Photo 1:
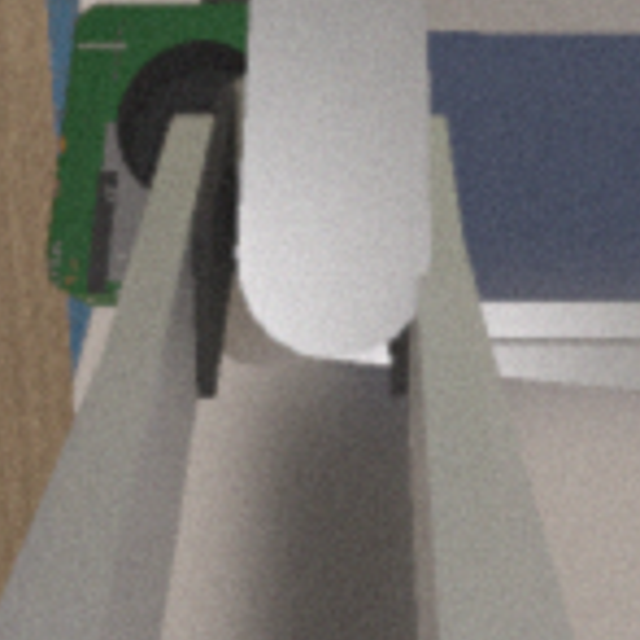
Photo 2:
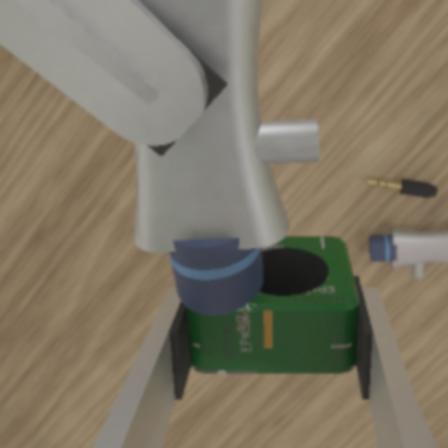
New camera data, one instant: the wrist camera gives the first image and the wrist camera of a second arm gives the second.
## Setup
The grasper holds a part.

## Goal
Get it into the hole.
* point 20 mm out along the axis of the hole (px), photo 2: [283, 206]
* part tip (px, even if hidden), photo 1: [256, 226]
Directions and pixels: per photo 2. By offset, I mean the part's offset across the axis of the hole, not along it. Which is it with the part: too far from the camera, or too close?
Too close to the camera, 9 mm.
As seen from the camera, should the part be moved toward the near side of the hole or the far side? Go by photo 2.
far
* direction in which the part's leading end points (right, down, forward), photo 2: [0.05, 0.90, 0.42]
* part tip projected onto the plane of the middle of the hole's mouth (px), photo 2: [221, 290]
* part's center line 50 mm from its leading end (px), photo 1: [294, 178]
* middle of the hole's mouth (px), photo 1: [197, 119]
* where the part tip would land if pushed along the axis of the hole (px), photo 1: [257, 228]
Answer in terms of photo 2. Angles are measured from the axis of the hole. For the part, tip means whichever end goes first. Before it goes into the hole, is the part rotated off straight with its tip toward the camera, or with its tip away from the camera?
It's rotated with its tip away from the camera.
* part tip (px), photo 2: [220, 284]
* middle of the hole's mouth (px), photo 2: [284, 269]
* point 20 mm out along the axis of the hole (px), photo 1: [182, 86]
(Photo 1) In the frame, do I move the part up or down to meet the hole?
up
